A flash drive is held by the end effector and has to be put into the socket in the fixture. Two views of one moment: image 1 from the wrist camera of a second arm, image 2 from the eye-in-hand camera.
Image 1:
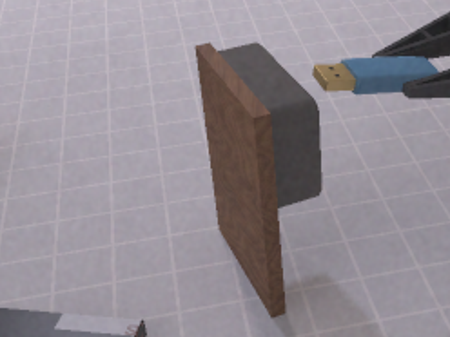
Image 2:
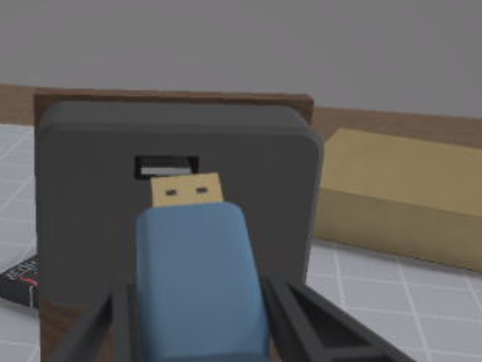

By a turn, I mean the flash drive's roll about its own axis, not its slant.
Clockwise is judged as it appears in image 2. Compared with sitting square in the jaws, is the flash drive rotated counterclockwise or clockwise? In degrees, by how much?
2.5° counterclockwise
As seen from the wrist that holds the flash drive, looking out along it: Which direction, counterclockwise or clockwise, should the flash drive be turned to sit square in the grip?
clockwise
